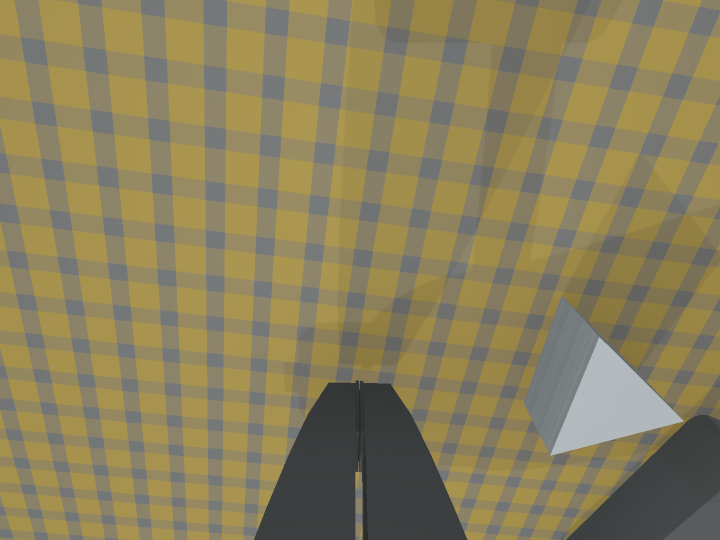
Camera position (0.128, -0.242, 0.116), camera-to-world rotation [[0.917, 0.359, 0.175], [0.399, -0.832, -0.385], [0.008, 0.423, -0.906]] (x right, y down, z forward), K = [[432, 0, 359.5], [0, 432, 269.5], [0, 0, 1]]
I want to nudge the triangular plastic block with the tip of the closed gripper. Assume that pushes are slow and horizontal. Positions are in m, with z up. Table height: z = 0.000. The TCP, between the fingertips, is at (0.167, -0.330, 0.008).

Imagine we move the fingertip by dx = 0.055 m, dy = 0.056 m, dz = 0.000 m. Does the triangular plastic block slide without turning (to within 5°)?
No.

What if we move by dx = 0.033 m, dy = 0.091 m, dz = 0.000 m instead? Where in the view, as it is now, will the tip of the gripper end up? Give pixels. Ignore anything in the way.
(623, 179)

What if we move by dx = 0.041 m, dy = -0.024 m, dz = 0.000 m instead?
(437, 482)
